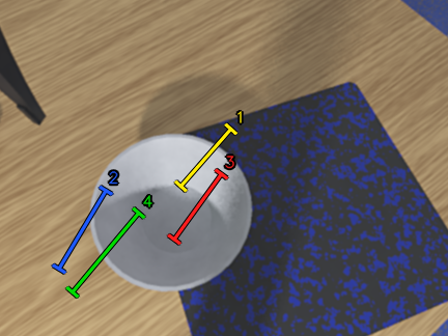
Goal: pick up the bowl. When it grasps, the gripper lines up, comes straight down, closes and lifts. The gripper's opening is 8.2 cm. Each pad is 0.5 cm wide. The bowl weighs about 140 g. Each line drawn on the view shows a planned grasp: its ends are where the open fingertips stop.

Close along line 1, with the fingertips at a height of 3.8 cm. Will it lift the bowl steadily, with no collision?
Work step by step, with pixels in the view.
Open fingertips: (180, 186) and (230, 129)
Way in: clear.
The fingers overlap it by 1.5 cm from their tips.
Width at the pads: 1.4 cm
Once gripped, the pads press on it about 25° from head-on.
Weight: about 140 g
Center of mass: (174, 213), 6.7 cm horizontally from the middle of where it's gripped
That's more twist than the pads can resist.
Answer: No
